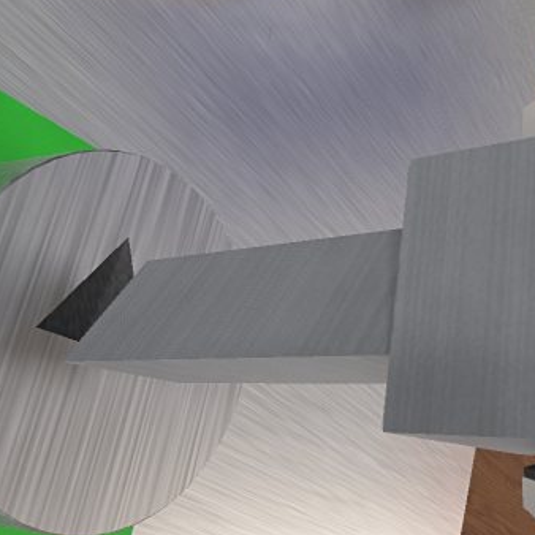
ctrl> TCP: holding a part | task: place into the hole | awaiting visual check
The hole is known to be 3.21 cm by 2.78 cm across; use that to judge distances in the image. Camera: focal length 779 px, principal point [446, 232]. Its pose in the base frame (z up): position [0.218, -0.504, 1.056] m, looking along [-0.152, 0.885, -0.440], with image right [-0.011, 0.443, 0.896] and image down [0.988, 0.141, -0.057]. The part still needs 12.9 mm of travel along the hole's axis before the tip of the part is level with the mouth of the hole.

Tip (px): [132, 334]
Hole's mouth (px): [106, 309]
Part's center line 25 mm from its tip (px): [208, 330]
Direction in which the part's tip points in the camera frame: [-0.84, 0.10, 0.53]
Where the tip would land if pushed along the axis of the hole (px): [92, 334]
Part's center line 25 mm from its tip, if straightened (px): [218, 334]
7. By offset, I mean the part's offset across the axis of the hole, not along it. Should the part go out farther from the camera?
Yes
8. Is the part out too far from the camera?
No
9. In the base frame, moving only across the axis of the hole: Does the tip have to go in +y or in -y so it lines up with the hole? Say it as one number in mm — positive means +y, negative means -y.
3.5
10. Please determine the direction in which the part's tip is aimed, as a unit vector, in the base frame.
[0.03, 0.11, -0.99]
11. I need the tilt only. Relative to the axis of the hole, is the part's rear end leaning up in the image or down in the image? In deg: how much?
1.9° up
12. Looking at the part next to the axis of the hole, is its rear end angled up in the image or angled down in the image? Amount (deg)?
1.9° up
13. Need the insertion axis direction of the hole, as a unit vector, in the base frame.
[0.00, 0.00, -1.00]
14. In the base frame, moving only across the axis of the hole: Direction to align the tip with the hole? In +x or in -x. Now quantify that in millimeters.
6.0 mm -x
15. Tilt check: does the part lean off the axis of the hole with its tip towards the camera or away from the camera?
Away
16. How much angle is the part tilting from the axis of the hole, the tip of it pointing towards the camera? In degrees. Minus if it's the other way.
-6.3
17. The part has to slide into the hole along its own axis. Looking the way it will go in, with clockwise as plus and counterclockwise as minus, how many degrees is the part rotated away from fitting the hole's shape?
-5.0°
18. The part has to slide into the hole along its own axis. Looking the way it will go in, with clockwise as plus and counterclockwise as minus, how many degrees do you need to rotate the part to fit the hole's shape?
+5.0°
